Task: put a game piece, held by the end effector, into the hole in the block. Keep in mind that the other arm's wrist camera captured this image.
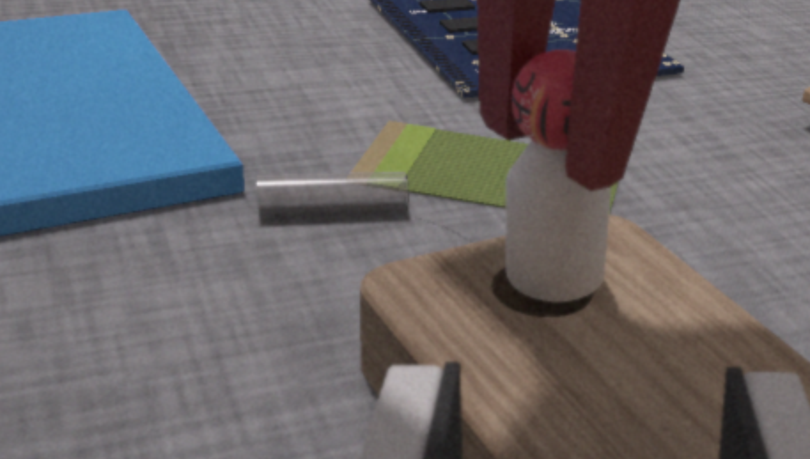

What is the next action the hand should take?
Swing the game piece's top 3 deg to the right and 6 deg away from the viewer, pivoting on its bottom. Move the game piece 1.6 mm to the left and 2.9 mm toward the viewer. Then push it straight in.
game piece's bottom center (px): [555, 273]
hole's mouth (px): [542, 288]
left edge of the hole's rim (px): [491, 282]
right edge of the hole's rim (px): [593, 293]
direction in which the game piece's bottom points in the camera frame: [-0.02, 0.78, 0.62]
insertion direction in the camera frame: [-0.09, 0.83, 0.55]
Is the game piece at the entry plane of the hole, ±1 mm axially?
yes
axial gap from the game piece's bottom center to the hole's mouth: 0.9 mm
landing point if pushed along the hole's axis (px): [555, 278]
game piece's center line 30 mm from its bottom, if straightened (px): [577, 76]
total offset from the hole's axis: 3.4 mm
